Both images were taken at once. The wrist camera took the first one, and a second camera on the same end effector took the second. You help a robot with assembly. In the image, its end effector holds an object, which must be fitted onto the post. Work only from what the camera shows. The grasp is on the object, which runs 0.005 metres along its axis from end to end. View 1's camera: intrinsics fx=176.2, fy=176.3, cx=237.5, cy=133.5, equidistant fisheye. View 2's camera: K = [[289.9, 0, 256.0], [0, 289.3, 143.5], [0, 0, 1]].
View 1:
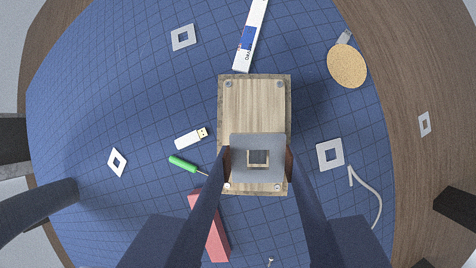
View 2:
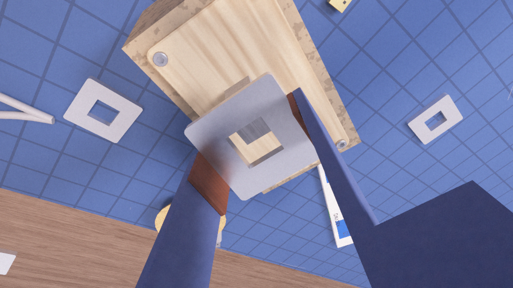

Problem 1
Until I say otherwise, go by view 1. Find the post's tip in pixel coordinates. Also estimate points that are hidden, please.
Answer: [257, 155]

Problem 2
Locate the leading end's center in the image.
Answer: [257, 157]

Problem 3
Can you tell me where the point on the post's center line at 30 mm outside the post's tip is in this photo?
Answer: [257, 163]

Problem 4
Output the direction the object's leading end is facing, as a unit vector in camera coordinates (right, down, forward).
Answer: [0.10, -0.31, 0.94]

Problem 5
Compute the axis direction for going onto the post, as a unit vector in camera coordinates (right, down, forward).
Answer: [0.12, -0.05, 0.99]

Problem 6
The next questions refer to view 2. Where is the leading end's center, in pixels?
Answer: [255, 138]

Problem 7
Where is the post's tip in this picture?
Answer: [252, 126]

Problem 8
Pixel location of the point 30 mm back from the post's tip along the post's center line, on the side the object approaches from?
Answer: [265, 176]

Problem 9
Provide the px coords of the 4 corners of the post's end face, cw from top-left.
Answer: [229, 123], [257, 106], [274, 128], [247, 145]

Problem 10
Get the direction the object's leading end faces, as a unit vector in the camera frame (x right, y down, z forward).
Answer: [0.00, -0.43, 0.90]

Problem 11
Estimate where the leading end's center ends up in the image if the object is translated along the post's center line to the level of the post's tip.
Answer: [251, 126]

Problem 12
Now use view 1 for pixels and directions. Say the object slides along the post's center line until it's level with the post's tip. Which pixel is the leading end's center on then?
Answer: [257, 155]

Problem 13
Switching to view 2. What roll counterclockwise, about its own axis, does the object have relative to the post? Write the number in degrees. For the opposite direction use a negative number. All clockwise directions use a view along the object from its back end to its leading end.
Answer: 2

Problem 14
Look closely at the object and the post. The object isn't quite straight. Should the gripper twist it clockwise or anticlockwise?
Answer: clockwise

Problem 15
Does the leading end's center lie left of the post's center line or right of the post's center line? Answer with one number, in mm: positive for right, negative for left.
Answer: 0

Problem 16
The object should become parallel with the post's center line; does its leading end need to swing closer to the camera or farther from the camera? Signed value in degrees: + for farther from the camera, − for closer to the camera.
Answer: -14

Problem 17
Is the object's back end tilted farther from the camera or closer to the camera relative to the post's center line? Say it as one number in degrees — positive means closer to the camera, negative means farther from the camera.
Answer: 14

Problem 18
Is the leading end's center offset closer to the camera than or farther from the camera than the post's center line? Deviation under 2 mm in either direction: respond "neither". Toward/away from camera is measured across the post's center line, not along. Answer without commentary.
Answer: neither

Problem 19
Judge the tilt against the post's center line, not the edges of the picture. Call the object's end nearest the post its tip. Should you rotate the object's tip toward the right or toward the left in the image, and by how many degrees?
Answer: Toward the left, 6°

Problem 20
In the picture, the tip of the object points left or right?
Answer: right
